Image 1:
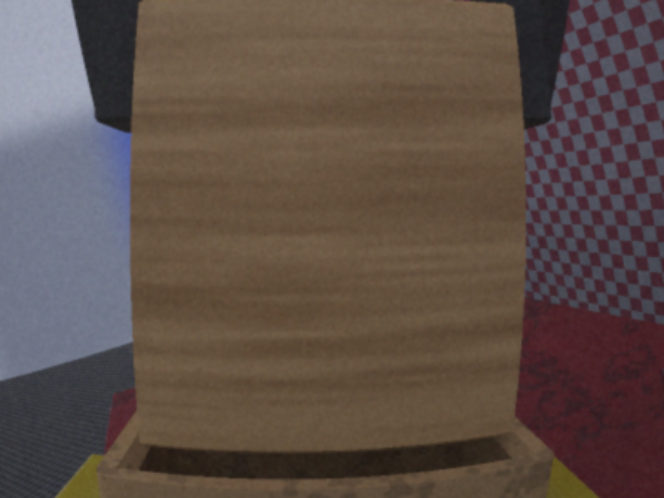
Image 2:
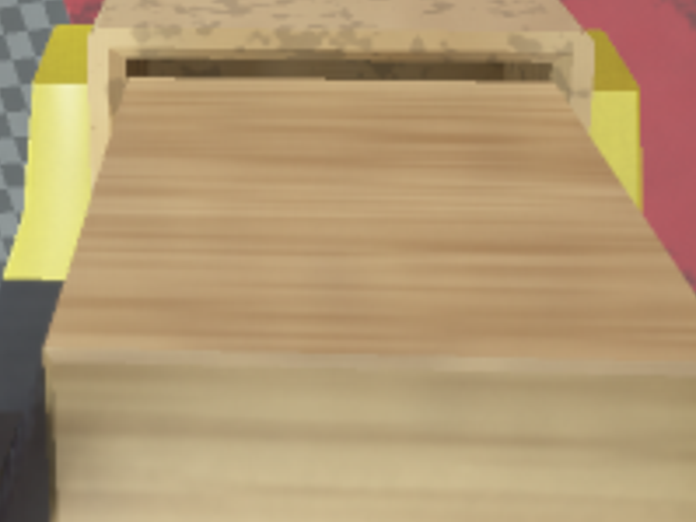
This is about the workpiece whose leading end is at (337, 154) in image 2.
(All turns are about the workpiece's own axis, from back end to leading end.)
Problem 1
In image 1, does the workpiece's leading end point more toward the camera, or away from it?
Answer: away
